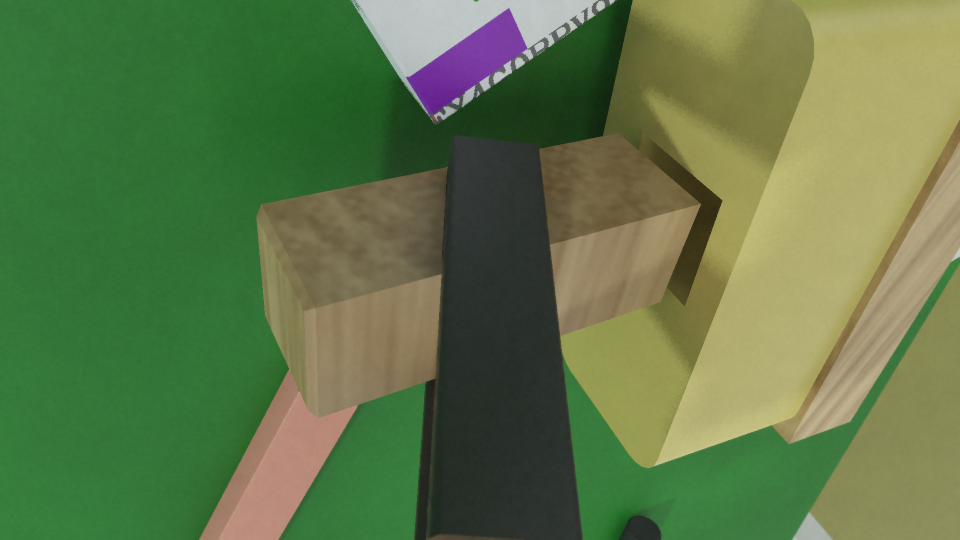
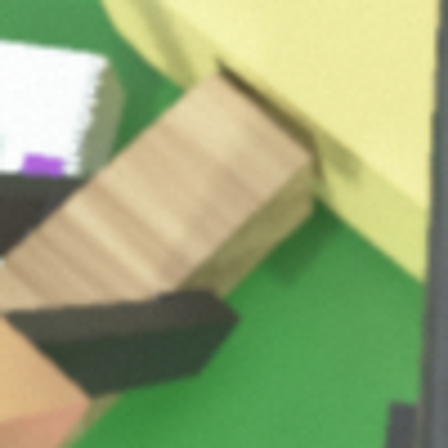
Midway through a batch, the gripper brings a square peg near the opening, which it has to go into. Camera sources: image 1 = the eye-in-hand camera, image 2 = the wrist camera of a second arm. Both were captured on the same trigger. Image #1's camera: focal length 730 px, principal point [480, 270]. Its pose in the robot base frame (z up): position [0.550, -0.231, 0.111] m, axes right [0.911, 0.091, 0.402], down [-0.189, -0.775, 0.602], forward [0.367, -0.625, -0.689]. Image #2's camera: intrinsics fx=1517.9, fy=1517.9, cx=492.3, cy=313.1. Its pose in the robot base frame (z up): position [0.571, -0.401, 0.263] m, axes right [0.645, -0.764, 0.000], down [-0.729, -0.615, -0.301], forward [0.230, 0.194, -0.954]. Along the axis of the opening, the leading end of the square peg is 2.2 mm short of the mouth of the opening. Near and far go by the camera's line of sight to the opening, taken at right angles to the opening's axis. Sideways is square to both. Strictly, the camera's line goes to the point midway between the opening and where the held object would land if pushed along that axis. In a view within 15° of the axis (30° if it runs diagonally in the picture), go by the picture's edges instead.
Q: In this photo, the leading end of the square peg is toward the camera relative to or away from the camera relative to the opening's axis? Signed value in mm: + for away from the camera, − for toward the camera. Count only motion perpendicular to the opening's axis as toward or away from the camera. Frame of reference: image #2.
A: 2.2

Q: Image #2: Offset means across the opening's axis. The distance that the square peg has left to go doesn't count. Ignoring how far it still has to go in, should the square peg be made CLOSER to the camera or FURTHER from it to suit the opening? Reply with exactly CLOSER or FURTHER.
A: CLOSER

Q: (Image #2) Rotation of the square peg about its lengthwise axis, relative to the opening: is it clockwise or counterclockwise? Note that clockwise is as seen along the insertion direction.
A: Clockwise

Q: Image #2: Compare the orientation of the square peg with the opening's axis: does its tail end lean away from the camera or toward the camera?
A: Toward

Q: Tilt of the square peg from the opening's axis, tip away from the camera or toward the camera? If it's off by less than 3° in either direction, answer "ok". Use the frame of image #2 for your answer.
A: Away

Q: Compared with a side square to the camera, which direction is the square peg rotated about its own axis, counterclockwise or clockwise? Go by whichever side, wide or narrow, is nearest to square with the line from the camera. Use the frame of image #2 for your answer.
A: Counterclockwise

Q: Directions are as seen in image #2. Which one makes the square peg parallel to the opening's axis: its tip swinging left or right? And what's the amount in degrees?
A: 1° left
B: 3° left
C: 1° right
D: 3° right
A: B

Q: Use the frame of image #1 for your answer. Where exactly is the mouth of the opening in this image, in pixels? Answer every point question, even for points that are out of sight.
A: [663, 219]

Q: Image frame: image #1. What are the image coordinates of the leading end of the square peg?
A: [644, 216]

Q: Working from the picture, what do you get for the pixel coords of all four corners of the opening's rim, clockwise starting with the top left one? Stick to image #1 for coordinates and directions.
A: [643, 133], [722, 200], [684, 306], [617, 234]

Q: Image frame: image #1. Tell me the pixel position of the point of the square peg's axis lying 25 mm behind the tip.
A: [528, 247]

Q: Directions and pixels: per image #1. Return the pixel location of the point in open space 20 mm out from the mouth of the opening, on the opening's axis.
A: [566, 238]

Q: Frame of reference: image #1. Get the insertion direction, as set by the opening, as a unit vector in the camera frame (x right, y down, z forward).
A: [0.91, -0.19, 0.37]

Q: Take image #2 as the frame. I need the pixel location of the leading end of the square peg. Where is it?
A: [268, 139]

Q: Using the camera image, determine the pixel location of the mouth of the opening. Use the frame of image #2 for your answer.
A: [271, 121]

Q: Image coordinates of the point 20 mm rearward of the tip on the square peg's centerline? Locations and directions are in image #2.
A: [184, 218]

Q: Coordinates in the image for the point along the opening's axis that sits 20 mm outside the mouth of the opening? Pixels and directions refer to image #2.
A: [189, 205]

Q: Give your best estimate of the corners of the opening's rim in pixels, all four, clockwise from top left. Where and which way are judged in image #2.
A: [211, 51], [313, 133], [328, 186], [233, 110]

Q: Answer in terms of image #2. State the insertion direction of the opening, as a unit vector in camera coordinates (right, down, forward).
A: [0.64, -0.73, 0.23]

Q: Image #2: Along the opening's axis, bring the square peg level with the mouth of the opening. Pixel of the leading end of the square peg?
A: [277, 130]

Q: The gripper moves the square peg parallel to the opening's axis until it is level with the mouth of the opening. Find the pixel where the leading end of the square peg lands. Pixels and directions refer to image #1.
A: [654, 214]
